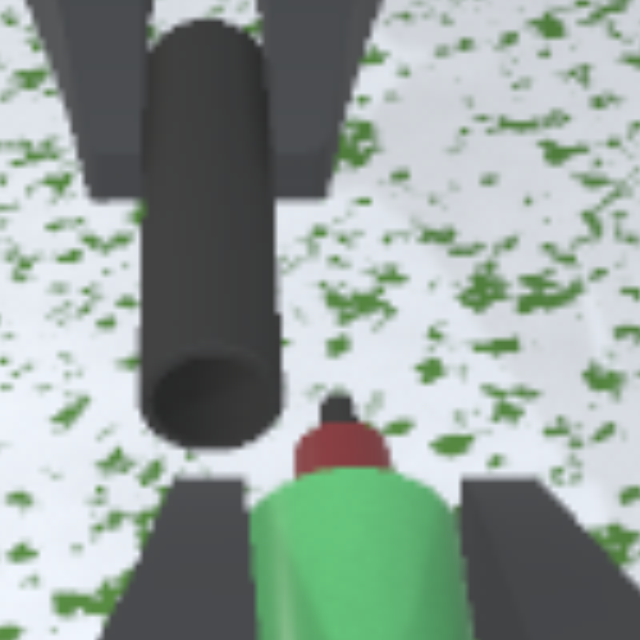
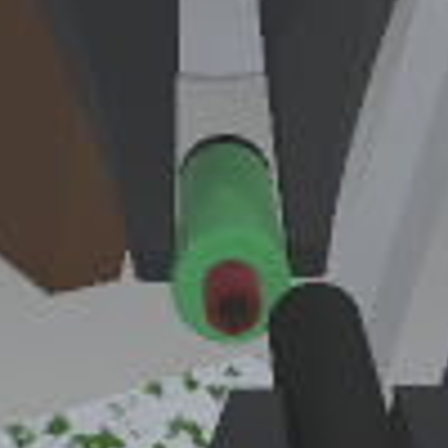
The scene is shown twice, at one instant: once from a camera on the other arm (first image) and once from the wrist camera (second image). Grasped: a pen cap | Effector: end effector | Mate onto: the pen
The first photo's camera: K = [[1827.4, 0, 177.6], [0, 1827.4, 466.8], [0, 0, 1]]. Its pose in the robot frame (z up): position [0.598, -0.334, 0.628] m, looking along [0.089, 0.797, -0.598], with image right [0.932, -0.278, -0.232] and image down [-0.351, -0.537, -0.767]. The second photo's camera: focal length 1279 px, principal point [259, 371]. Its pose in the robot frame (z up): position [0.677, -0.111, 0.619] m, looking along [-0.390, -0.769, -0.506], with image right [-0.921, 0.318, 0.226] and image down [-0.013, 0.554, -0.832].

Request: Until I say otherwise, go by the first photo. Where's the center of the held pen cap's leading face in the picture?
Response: [210, 402]
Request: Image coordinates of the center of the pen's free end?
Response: [337, 403]
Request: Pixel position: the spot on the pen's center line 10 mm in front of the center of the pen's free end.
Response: [329, 310]
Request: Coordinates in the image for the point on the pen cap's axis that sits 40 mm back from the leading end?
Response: [206, 99]
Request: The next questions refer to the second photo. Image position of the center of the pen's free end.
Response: [233, 322]
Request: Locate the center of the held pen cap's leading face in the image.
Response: [314, 324]
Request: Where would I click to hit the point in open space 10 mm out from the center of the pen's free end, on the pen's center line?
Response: [235, 354]
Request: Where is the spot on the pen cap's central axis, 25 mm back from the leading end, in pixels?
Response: [334, 426]
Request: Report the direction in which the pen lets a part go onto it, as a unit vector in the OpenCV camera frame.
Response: [-0.04, -0.38, 0.93]
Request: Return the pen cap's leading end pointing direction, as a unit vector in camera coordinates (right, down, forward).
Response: [-0.04, -0.43, 0.90]
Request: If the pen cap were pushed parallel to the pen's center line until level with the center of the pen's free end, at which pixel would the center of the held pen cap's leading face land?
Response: [314, 323]
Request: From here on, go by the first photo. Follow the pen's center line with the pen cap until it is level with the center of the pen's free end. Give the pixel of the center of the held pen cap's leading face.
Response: [211, 406]
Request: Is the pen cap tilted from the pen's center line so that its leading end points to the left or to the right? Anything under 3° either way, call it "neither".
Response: neither
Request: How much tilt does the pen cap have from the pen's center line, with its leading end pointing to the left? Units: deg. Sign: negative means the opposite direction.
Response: 0
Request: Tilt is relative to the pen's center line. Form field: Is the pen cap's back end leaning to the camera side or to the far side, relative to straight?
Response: The back end leans 3° to the far side.
